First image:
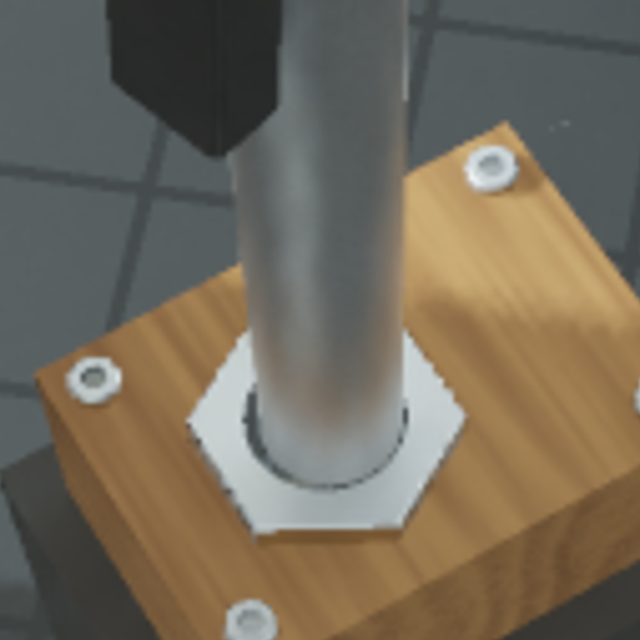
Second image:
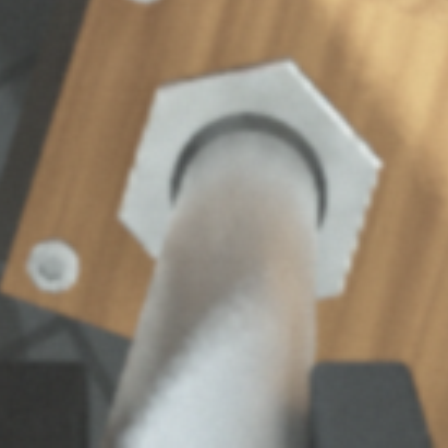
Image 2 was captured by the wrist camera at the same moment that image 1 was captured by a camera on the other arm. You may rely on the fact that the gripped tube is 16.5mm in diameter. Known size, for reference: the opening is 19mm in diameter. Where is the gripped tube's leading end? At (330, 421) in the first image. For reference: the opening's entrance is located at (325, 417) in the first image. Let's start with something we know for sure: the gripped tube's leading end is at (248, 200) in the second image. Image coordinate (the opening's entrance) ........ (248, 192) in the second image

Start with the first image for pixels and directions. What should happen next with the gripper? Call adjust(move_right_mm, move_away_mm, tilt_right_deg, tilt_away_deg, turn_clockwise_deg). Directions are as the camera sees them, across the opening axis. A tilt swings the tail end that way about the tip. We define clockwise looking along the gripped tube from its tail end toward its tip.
adjust(-0.7, 0.6, 0, 0, 0)
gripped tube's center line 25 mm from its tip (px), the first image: (324, 293)
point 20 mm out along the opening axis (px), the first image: (319, 317)
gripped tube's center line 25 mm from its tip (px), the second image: (237, 270)
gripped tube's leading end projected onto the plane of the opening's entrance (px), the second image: (248, 200)
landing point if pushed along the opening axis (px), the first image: (331, 421)
